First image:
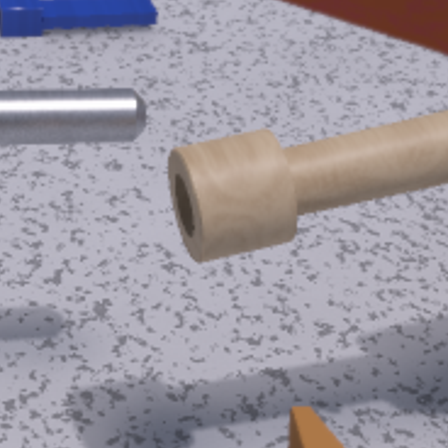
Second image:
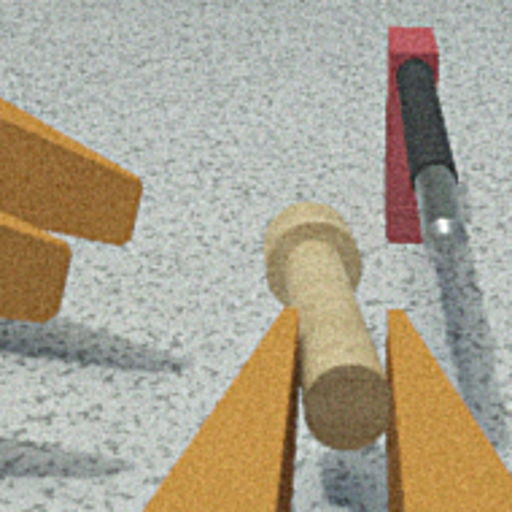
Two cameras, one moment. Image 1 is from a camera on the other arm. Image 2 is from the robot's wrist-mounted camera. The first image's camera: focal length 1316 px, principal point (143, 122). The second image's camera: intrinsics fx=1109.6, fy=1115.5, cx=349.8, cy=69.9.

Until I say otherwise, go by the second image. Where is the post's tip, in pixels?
(446, 244)
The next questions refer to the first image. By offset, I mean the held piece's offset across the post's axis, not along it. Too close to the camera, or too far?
Too close.
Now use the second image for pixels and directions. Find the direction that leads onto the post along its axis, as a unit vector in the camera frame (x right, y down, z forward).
[0.00, -0.28, 0.96]
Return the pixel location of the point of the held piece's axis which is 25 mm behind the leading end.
(318, 286)
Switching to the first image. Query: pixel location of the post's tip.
(143, 115)
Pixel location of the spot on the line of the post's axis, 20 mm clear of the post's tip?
(257, 113)
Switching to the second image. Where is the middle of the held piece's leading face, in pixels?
(308, 245)
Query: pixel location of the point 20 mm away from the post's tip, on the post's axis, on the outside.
(455, 291)
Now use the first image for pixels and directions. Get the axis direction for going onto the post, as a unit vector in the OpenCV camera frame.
[-0.98, 0.02, -0.18]
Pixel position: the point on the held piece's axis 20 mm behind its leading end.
(307, 178)
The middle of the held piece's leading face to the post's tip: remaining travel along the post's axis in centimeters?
0.17 cm
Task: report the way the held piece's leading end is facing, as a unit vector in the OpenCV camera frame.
[-0.96, 0.20, -0.19]
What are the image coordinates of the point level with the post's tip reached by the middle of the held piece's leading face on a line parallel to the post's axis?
(173, 206)
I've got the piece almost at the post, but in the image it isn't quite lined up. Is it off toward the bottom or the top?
bottom
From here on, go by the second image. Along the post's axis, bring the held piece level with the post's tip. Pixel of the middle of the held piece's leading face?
(308, 241)
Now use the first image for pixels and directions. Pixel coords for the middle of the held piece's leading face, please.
(184, 205)
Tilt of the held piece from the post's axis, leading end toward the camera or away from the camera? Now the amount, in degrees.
1 degree toward
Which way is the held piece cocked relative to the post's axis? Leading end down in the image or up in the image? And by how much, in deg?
11 degrees down
